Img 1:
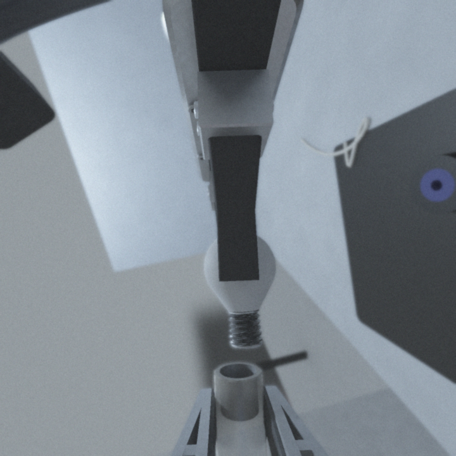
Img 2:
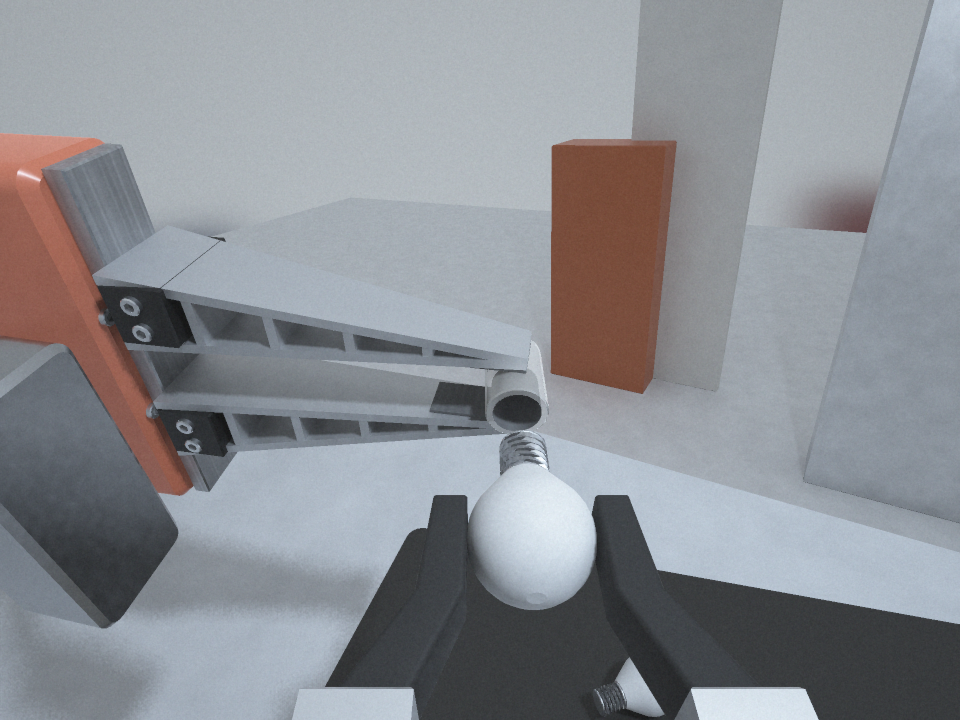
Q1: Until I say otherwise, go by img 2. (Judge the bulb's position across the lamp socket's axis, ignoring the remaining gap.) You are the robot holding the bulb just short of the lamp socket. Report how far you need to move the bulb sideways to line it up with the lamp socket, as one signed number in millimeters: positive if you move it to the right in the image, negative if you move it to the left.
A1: -1 mm

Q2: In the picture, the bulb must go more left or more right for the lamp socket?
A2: More left

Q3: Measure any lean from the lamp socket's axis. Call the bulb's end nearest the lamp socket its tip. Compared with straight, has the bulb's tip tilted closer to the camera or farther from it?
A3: Farther from the camera.

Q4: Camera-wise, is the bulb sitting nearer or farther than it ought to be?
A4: farther

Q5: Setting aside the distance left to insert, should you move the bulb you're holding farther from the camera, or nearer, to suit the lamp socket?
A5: Nearer
